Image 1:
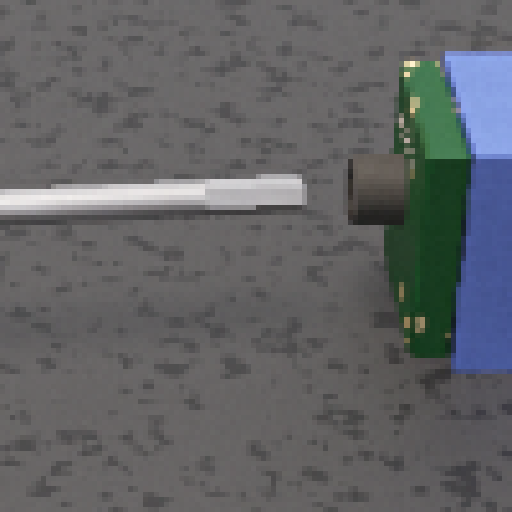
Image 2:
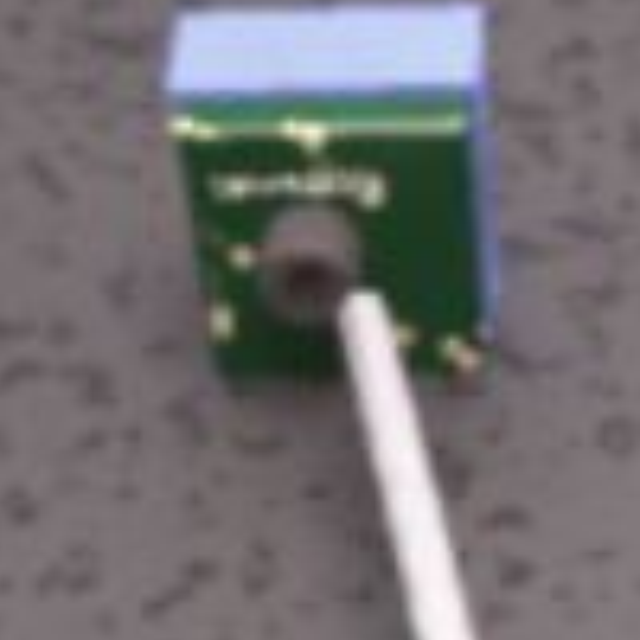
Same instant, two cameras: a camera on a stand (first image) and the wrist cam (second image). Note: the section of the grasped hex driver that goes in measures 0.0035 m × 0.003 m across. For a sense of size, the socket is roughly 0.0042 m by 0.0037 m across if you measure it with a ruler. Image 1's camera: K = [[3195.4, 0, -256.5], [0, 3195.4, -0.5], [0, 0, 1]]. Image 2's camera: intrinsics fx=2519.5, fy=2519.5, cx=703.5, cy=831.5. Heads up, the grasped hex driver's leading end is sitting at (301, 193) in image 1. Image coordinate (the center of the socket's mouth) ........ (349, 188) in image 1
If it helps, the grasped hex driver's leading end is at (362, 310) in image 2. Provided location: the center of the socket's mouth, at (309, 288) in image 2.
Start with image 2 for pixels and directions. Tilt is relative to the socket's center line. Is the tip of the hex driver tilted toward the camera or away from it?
away
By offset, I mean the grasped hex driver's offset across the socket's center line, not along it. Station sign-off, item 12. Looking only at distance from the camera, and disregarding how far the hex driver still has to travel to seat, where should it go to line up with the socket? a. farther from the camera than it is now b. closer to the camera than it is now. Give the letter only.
a
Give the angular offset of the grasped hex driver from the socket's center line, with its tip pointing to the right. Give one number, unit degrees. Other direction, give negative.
-10
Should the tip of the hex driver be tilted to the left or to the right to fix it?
The tip should be tilted to the right.
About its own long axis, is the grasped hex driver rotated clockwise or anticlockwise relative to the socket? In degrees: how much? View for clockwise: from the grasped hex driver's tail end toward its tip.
Can't tell exactly from this view: probably between 10 deg clockwise and 28 deg anticlockwise. I'd look again from closer, or from another side.
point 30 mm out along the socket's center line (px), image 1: (47, 179)
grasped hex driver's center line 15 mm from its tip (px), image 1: (152, 201)
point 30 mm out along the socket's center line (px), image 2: (283, 555)
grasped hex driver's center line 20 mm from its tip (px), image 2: (405, 481)
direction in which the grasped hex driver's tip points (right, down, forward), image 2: [-0.23, -0.70, 0.67]
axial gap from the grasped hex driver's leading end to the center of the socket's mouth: 5 mm
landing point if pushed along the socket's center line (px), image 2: (365, 268)
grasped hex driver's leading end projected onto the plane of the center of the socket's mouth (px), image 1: (355, 195)
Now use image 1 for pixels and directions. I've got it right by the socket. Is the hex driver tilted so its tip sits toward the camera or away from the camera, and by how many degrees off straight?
Tip away from the camera, 9°
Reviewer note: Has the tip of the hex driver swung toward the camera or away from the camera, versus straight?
The tip has swung 9° away from the camera.
